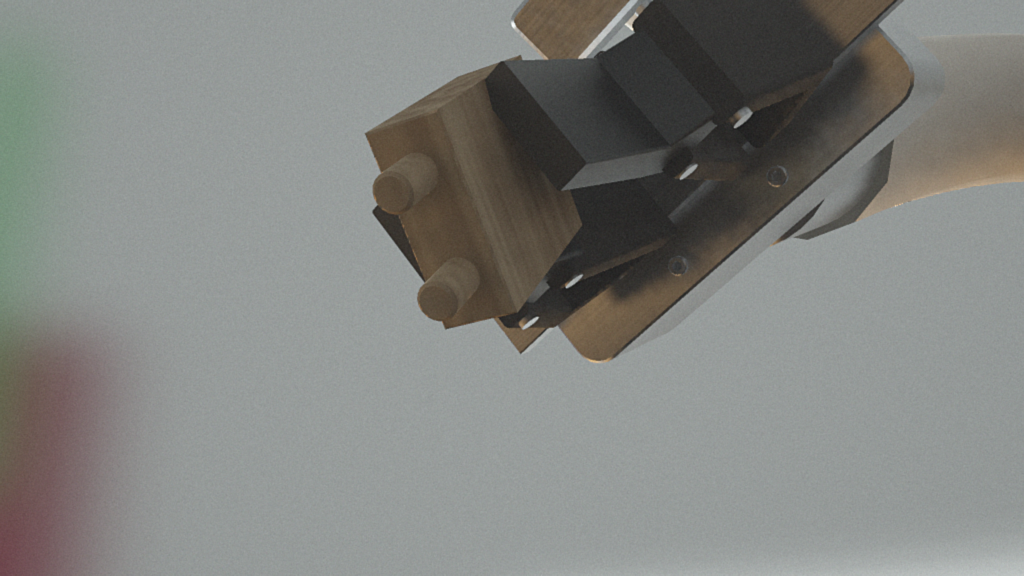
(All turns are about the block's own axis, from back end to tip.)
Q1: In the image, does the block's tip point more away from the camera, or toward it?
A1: Toward

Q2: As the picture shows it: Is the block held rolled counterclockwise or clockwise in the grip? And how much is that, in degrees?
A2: 28.0° clockwise

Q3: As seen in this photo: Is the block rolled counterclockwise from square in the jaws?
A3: No

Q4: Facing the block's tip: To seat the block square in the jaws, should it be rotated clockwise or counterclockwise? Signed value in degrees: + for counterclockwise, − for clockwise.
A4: 28.0
